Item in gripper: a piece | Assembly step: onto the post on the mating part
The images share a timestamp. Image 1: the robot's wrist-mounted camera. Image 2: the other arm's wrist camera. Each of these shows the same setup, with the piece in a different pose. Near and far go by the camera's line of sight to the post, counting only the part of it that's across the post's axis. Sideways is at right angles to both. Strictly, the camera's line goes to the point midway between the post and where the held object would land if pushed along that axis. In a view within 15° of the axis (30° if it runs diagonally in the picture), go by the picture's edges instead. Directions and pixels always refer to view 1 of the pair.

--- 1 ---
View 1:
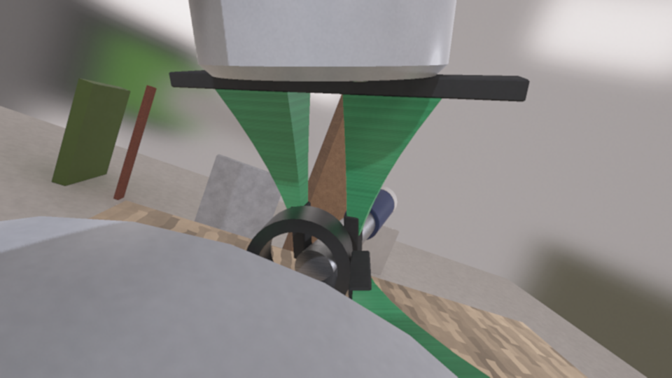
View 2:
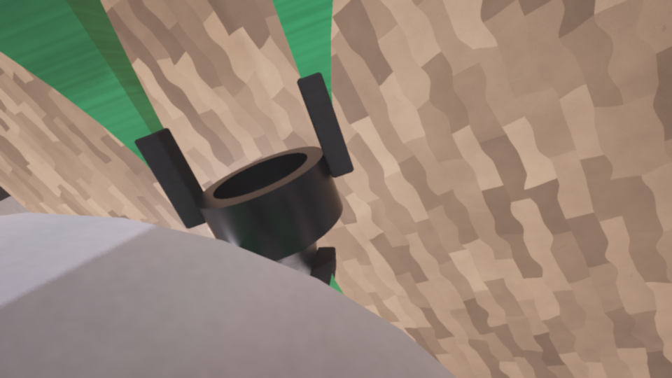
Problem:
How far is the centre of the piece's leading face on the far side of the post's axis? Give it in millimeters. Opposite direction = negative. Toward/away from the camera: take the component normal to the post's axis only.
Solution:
-7.4
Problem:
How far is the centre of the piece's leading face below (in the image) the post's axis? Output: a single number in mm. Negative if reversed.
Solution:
-8.0

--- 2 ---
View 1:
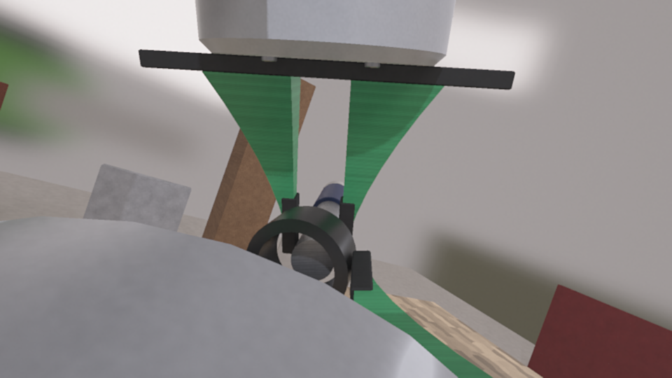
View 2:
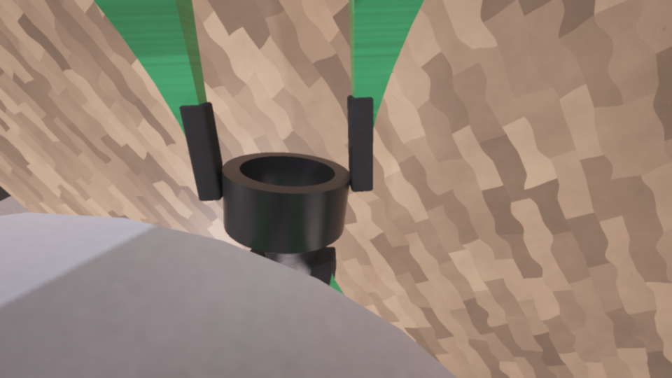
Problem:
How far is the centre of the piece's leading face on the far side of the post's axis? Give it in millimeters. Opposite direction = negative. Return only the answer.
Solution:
-5.5
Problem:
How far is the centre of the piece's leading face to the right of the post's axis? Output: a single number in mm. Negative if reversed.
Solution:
-2.3
